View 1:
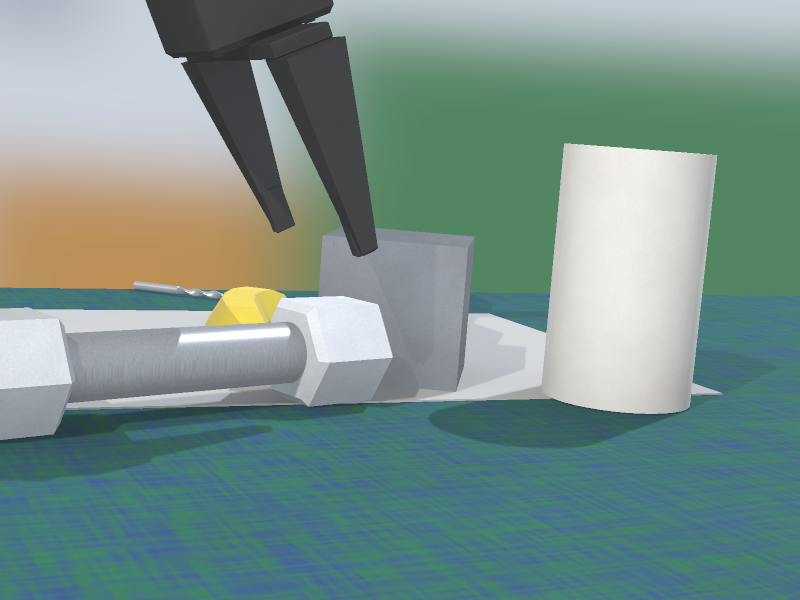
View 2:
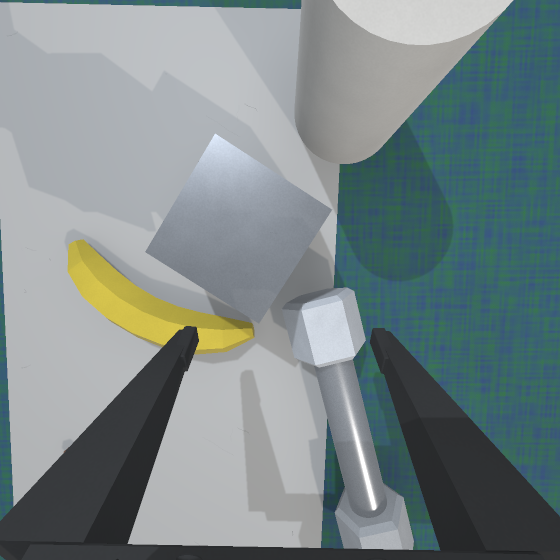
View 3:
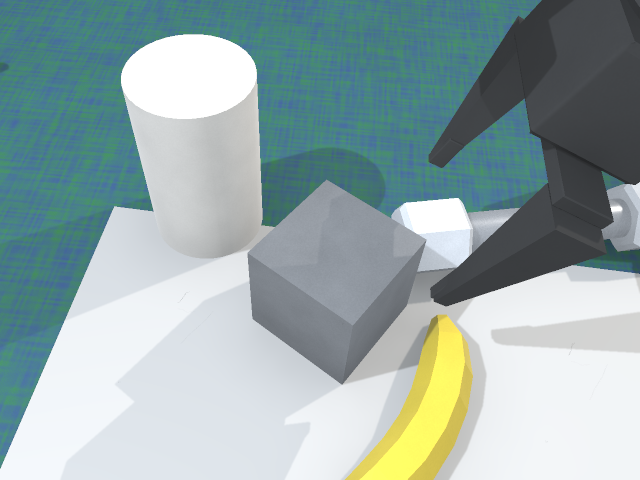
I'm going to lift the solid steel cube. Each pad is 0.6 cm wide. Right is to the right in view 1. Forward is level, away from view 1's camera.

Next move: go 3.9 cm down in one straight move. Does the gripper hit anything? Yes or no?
Yes
